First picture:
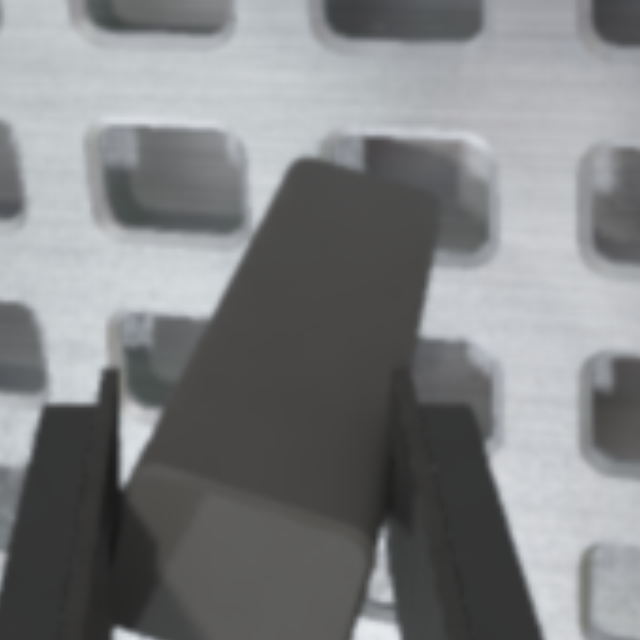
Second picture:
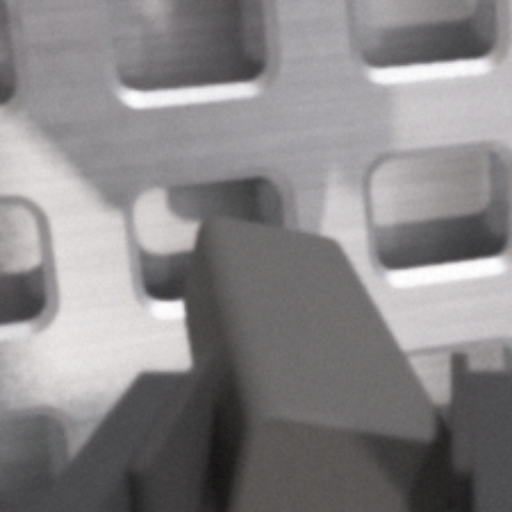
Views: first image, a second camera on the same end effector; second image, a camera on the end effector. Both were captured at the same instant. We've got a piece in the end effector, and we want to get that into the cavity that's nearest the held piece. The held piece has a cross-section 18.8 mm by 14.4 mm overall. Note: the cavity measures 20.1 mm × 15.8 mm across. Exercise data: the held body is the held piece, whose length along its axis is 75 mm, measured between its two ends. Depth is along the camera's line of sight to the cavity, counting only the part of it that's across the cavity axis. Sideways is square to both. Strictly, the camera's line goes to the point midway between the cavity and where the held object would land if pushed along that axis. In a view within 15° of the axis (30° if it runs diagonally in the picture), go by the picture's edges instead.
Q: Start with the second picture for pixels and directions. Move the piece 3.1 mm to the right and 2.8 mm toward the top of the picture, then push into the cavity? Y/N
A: No. That move goes the wrong way. Tilt the piece's tail end 7° to the right and 5° toward the top of the picture, pivoting on its tip. Turn it 17° anticlockwise, as seen from its tail end. Move the piece 3.1 mm to the left and 2.8 mm toward the top of the picture. Then slide it straight in.
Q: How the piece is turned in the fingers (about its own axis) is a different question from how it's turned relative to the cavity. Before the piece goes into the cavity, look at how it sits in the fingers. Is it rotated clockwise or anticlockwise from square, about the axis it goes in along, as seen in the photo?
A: It's rotated clockwise from square.
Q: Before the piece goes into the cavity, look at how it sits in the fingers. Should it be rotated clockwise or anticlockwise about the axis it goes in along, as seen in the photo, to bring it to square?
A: It should be rotated anticlockwise.
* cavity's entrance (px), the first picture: (407, 198)
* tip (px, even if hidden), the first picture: (354, 227)
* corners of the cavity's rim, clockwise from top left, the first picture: (327, 137), (485, 144), (488, 260), (334, 249)
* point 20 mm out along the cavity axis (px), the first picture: (371, 268)
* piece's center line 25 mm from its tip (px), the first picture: (325, 311)
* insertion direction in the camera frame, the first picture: [0.31, -0.33, 0.89]
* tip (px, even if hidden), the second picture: (262, 279)
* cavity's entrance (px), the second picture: (214, 241)
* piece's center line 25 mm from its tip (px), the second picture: (283, 335)
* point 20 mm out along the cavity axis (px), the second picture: (244, 263)
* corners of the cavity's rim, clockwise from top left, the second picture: (132, 192), (281, 175), (293, 289), (146, 309)
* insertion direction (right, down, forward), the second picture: [-0.31, -0.21, 0.93]
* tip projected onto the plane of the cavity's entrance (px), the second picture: (238, 261)
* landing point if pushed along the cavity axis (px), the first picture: (384, 175)
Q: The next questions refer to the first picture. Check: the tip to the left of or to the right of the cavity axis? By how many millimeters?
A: 4.0 mm left
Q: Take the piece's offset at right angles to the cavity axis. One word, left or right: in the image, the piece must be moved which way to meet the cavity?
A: right
